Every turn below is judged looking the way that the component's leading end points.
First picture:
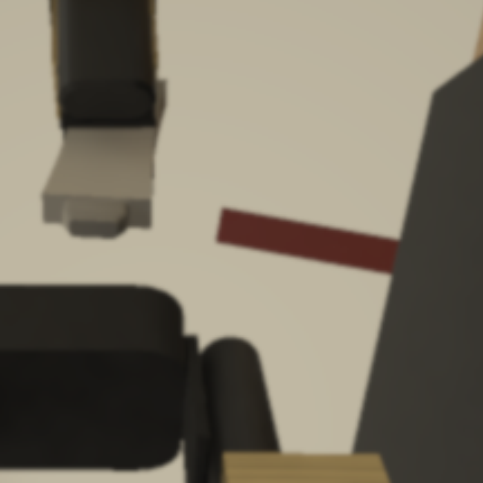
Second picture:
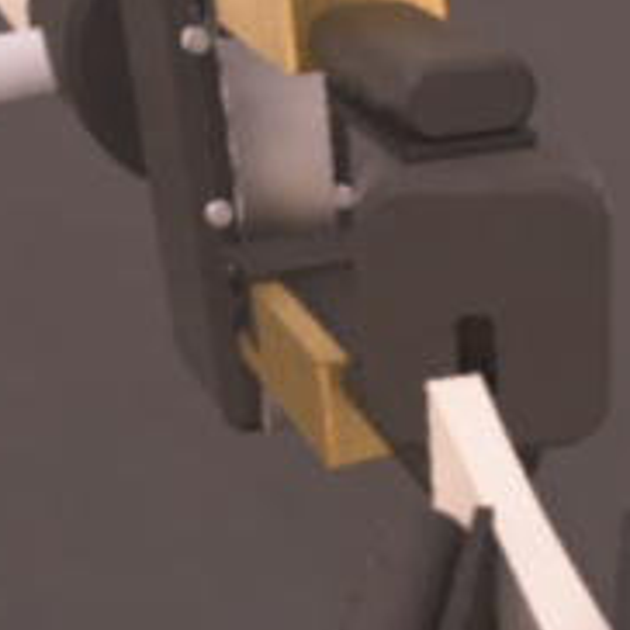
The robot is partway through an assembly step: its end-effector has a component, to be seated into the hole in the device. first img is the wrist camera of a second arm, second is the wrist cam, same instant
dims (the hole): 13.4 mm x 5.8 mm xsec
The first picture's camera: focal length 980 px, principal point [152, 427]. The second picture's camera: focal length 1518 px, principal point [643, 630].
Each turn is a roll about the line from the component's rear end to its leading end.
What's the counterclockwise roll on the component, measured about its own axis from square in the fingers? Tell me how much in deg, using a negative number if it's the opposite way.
-1
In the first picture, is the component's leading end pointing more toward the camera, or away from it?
Toward
